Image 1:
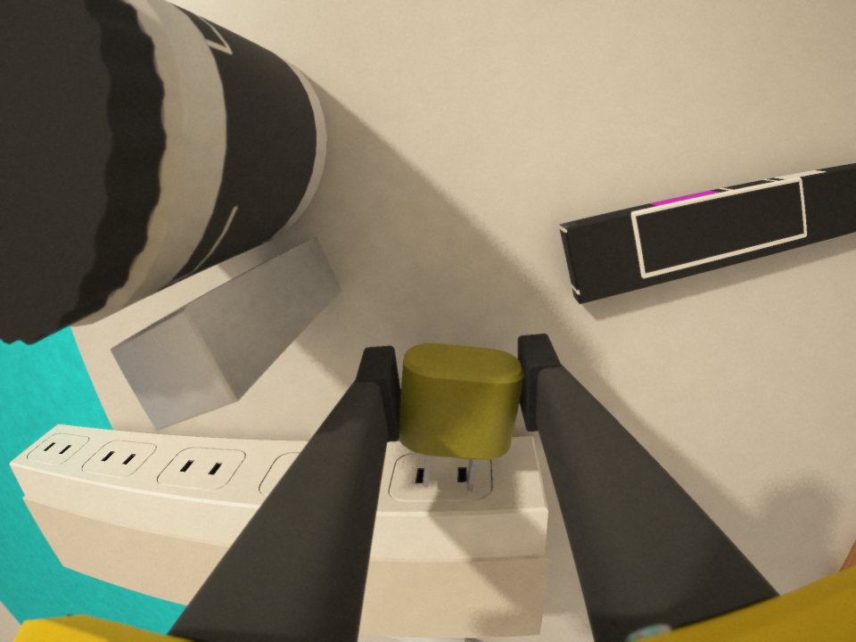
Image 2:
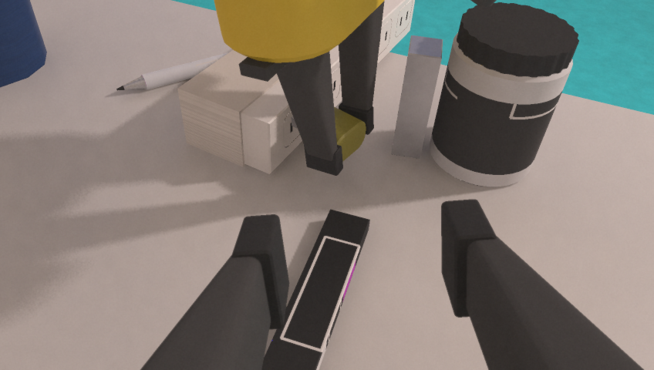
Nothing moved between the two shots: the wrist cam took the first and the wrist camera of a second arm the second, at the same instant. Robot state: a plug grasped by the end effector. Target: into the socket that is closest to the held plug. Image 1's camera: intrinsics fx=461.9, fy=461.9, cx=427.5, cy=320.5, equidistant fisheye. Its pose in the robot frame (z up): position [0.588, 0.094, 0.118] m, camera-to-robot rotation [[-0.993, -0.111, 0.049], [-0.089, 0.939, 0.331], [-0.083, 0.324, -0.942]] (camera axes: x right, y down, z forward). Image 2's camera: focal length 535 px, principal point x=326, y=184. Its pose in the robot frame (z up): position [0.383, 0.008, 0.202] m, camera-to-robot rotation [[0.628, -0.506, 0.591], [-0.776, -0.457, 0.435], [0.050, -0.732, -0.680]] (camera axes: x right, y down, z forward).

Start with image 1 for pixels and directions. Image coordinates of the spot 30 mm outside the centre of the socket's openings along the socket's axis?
x=433, y=389
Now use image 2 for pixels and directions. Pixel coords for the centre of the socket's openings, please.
x=296, y=122
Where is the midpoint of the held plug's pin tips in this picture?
x=298, y=115
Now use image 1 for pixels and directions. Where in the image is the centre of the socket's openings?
x=441, y=475
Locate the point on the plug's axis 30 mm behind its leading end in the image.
x=460, y=392
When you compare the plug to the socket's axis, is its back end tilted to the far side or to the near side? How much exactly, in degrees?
Near side, 1°
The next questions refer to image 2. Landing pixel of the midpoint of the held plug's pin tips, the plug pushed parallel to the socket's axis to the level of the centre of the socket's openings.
x=294, y=114
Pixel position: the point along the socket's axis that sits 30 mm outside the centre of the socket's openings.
x=339, y=138
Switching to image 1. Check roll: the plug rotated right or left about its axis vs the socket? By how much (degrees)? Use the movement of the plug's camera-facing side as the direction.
Right, 3°
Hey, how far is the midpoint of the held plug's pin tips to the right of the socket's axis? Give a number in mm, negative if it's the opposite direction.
2
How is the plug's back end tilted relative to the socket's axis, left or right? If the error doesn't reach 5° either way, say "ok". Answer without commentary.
Right
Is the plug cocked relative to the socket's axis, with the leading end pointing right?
No
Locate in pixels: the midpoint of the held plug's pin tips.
x=447, y=483
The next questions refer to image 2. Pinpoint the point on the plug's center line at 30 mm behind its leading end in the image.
x=337, y=136
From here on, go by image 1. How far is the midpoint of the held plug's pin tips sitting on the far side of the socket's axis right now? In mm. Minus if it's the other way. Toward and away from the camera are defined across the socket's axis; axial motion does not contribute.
-8
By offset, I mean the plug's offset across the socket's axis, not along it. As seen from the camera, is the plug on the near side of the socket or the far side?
near
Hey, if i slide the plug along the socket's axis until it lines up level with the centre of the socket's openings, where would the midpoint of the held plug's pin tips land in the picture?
x=448, y=490
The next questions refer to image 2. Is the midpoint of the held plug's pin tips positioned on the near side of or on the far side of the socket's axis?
Near side
